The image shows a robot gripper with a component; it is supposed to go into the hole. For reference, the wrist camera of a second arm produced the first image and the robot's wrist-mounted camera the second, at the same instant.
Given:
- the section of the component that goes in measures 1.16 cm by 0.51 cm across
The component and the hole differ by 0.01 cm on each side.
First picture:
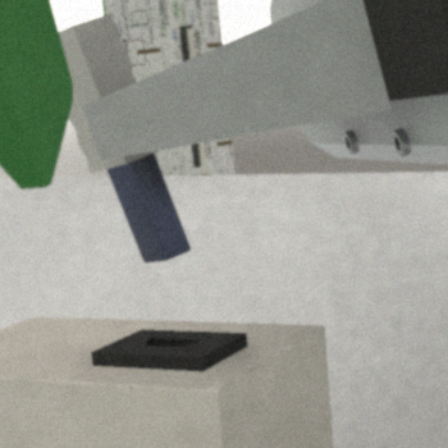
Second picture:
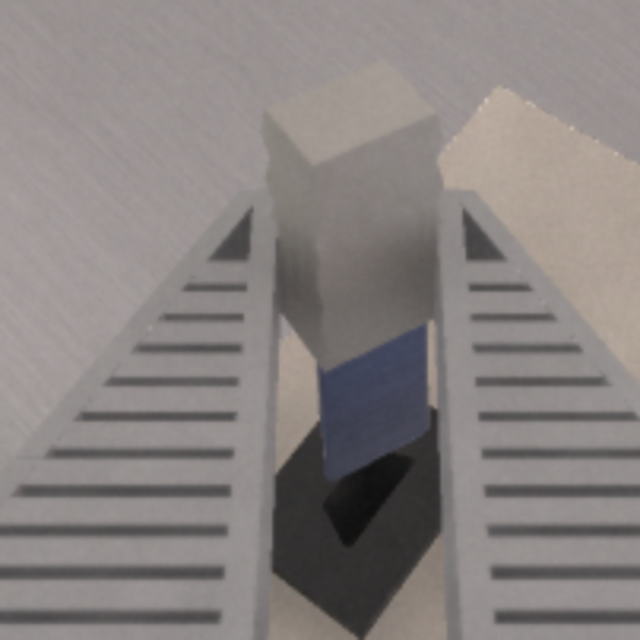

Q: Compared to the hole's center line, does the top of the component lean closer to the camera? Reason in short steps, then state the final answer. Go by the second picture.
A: If it were straight, the component would be seen about 22° from end-on
It's seen about 37° from end-on
Its top leans 37 - 22 = 15° farther from the camera, so its tip points closer to the camera
Final answer: No
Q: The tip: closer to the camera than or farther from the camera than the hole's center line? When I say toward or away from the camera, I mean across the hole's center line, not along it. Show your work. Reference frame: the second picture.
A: The second picture: tip at [367, 439], hole at [363, 490]
The first picture: tip at [164, 257], hole at [169, 342]
Let g be the gap along the axis, d the offset away from the second picture's camera, and s the offset to the right in the second picture
s ≈ 1.0 mm
In the second picture it looks 4.6 mm out along the axis: 0.35 g + 0.94 d - 0.01 s = 4.6
In the first picture it looks 15.9 mm out along the axis: 0.97 g - 0.04 d + 0.23 s = 15.9
Solving: g = 16.1 mm, d = -1.1 mm
Final answer: Closer
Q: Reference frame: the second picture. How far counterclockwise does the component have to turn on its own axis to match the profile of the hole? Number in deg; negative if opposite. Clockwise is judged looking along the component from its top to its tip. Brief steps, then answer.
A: Across its tip, its midline runs from [319, 464] to [413, 416]
Matched to the hole, that would run from [333, 477] to [400, 403]
So it's rolled about 22° clockwise
Final answer: +22
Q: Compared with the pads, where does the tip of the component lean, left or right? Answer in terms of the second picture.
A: Right
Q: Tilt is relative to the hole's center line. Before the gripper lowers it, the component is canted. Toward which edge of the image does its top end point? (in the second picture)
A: Right
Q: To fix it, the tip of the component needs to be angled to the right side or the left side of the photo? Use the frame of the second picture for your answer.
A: It needs to be angled to the right side.
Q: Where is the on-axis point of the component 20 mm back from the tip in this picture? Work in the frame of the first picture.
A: [124, 154]
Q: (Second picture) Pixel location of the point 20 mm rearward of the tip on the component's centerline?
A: [360, 302]
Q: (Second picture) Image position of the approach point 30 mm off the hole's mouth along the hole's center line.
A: [349, 370]
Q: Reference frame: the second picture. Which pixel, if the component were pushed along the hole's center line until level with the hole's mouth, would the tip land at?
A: [373, 498]
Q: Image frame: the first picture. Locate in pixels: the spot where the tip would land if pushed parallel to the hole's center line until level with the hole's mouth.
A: [174, 340]
